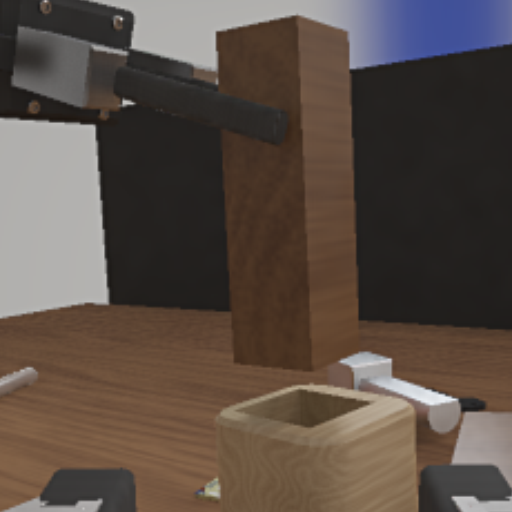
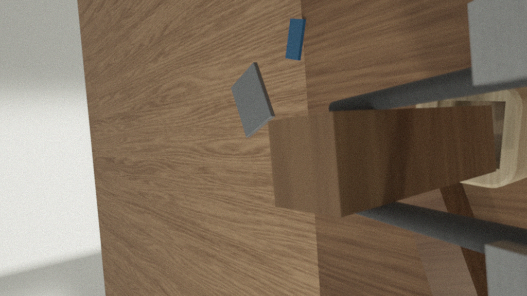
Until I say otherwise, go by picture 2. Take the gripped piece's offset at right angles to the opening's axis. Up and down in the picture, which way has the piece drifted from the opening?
Down

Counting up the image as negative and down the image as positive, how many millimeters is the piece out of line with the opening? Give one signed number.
+2.9 mm

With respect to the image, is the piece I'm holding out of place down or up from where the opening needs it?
down

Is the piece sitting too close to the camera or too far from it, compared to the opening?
Too close

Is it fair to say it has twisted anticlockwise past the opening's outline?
Yes

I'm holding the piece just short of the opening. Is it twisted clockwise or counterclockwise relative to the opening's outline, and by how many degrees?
Counterclockwise, 8 degrees.

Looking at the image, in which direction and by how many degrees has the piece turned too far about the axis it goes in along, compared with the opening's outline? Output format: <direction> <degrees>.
counterclockwise 8
